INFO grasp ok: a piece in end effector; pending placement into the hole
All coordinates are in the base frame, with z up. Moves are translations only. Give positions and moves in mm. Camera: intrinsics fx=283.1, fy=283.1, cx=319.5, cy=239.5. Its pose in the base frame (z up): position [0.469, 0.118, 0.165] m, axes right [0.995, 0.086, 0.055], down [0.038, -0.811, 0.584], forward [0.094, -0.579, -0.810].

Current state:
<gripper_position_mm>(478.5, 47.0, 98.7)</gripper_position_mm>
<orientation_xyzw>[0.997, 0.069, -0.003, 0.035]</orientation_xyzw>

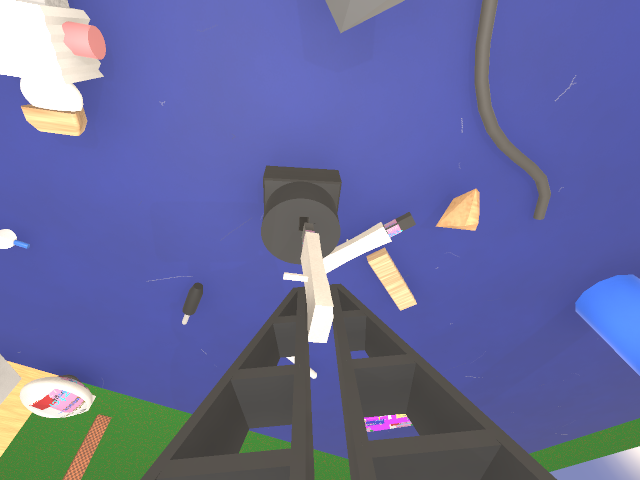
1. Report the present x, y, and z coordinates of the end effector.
(478.5, 47.0, 98.7)
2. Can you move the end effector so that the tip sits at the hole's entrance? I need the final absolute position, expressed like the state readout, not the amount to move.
(476.7, 49.2, 96.6)
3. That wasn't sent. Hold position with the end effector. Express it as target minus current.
(0.0, 0.0, 0.0)
